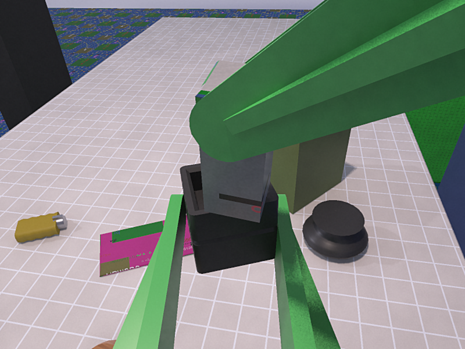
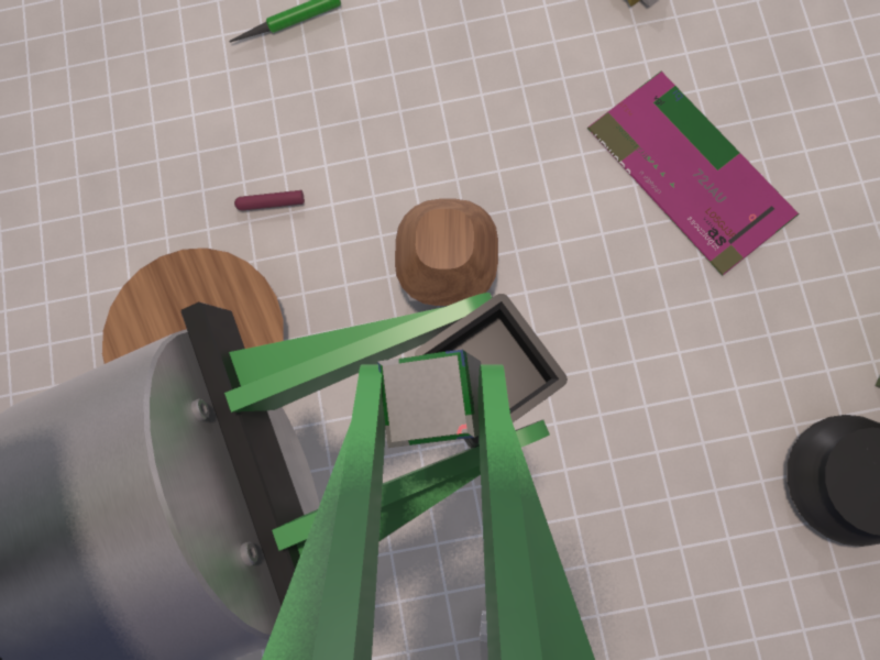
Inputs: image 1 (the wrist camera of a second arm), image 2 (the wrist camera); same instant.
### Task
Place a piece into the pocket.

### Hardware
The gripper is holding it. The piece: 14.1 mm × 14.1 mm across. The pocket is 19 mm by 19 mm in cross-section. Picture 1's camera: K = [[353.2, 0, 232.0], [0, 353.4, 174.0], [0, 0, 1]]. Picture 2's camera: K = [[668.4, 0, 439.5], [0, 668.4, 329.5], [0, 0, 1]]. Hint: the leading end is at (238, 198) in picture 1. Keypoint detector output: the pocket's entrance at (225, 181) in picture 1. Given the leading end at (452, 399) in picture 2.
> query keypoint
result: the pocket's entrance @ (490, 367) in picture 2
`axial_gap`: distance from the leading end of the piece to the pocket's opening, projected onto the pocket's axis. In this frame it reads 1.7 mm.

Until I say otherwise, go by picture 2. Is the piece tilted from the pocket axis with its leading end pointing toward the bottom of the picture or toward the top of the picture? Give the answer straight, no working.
up

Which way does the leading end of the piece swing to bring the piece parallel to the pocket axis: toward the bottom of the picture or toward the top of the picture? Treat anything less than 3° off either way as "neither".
down

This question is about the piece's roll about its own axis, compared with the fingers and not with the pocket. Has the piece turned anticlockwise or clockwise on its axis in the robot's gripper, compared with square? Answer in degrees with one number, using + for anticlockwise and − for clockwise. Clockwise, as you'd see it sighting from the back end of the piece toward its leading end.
8

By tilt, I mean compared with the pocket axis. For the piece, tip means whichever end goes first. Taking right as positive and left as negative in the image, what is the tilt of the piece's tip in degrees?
9°

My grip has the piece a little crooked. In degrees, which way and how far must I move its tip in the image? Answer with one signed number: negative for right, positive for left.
9°

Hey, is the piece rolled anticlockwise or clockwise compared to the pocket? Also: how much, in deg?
28° clockwise

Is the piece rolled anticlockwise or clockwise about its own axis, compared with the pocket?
clockwise

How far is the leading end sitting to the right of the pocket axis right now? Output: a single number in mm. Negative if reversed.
-8.3

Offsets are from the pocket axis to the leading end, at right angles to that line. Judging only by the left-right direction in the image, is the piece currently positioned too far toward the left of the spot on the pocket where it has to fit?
Yes

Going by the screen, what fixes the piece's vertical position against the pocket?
Bring it higher

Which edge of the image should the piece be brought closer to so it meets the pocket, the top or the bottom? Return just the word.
top

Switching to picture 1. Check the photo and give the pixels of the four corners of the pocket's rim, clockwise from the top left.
(189, 169), (248, 160), (267, 195), (198, 207)

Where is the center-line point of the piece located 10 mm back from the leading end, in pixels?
(239, 171)

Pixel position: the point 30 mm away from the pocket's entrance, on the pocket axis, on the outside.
(219, 80)

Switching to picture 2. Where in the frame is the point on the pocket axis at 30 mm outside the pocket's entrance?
(503, 338)

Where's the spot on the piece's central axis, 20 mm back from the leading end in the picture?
(438, 399)

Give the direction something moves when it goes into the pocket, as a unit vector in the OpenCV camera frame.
[0.00, 0.22, 0.98]

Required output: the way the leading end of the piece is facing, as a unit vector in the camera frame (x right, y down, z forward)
[0.15, 0.10, 0.98]

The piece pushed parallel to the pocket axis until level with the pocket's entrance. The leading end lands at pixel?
(452, 400)

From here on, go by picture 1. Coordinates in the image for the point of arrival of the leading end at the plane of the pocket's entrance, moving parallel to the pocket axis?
(238, 203)
